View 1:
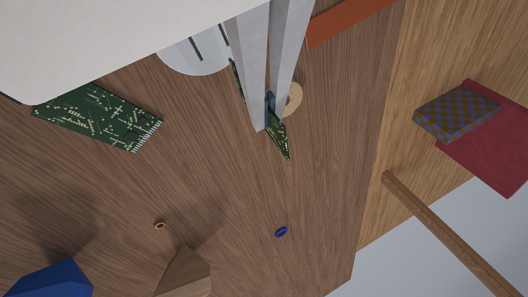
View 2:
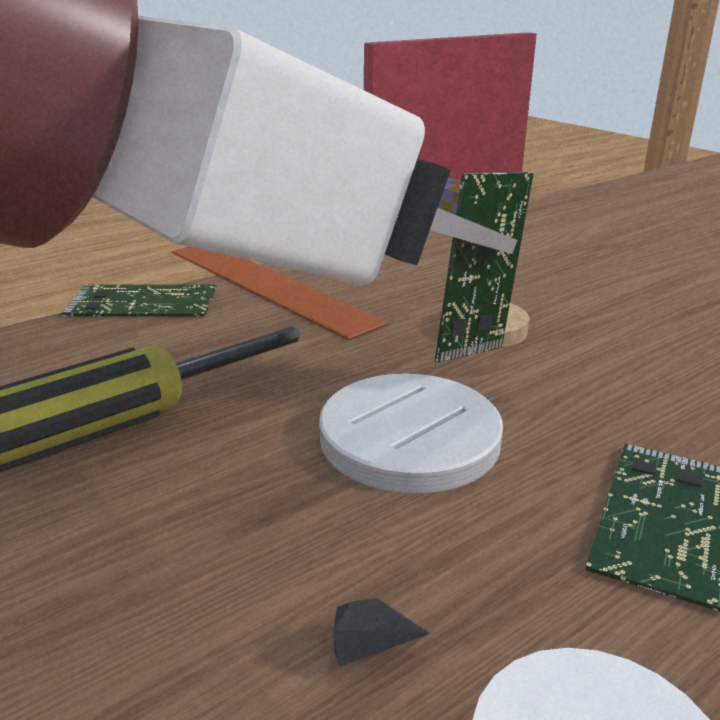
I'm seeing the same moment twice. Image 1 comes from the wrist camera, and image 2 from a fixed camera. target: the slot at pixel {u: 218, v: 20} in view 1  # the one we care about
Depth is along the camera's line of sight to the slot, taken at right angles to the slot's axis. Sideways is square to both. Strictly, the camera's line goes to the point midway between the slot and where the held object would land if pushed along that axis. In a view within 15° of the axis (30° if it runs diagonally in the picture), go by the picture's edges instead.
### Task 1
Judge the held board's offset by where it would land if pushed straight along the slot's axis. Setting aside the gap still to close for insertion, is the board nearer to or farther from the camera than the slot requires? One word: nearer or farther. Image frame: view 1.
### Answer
farther
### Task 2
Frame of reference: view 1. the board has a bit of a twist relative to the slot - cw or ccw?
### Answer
cw
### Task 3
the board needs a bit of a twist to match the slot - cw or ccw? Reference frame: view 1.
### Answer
ccw
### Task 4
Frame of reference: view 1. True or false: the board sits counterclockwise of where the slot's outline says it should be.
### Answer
False.
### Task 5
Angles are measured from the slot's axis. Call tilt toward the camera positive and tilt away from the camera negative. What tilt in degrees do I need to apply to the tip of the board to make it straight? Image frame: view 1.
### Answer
-8°
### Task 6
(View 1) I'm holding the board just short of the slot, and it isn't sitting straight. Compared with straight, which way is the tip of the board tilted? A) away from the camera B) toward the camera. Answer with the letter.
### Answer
B
